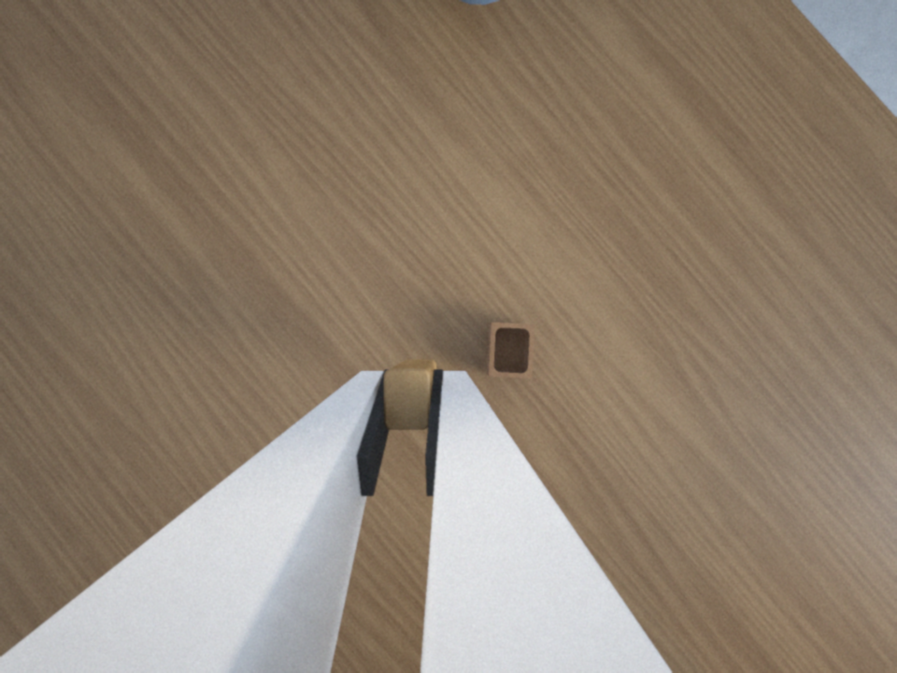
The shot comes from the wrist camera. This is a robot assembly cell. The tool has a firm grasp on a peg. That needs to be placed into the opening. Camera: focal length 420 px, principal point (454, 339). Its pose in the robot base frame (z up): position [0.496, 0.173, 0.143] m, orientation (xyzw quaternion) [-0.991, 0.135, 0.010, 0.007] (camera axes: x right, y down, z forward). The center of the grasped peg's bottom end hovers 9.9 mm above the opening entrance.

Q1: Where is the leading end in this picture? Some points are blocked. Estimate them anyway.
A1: (419, 381)
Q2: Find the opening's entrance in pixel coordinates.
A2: (511, 350)
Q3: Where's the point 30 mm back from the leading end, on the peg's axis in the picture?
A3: (408, 397)
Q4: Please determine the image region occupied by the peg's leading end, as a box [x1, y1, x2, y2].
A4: [404, 360, 434, 402]
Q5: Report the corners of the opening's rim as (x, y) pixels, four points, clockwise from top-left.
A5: (495, 327), (529, 328), (527, 373), (493, 371)
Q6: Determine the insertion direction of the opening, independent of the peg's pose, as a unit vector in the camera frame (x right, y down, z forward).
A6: [0.02, 0.01, 1.00]
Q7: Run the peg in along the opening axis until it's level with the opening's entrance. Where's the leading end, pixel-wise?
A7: (422, 378)
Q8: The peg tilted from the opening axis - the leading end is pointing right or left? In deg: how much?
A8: Left, 1.3 degrees
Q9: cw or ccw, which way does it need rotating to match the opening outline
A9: cw
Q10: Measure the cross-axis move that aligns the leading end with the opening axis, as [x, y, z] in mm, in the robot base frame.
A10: [29.0, 1.2, 0.0]
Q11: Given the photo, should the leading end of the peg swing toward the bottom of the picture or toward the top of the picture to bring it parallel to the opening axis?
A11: Down
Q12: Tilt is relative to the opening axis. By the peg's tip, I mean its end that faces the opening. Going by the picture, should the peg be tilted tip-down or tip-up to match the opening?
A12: tip-down
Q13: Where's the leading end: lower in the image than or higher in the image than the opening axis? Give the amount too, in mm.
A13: Lower, 9 mm
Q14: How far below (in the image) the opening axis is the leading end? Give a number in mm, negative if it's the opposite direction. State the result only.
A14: 9
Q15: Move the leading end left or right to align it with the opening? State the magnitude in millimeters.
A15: Right, 28 mm
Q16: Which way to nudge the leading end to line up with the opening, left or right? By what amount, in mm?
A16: Right, 28 mm
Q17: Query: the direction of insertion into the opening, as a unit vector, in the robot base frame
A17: [0.00, 0.00, -1.00]
